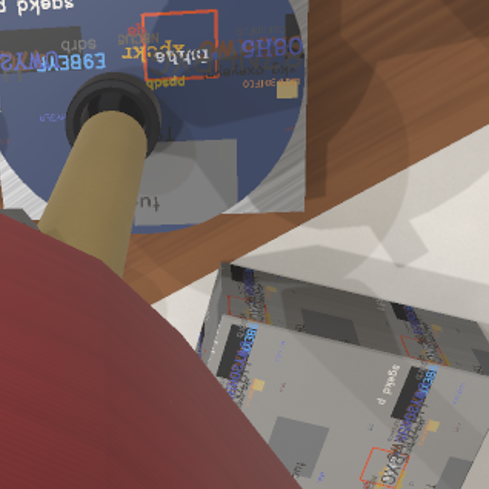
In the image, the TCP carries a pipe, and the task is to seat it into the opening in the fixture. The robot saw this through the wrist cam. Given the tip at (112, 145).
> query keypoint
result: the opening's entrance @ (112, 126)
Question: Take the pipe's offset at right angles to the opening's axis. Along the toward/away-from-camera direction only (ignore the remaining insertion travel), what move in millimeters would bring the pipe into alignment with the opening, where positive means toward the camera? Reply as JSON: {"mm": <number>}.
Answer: {"mm": -1.3}
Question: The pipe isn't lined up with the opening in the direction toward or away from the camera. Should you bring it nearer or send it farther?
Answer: Farther
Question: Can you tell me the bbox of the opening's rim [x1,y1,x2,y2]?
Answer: [79, 94, 144, 158]
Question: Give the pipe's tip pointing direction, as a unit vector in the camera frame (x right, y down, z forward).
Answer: [0.09, -0.41, 0.91]
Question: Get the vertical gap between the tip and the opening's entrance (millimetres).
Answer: 19.8
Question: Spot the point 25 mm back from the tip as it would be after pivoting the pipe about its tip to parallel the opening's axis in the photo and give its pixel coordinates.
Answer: (101, 177)
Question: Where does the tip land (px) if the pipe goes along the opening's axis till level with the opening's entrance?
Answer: (119, 124)
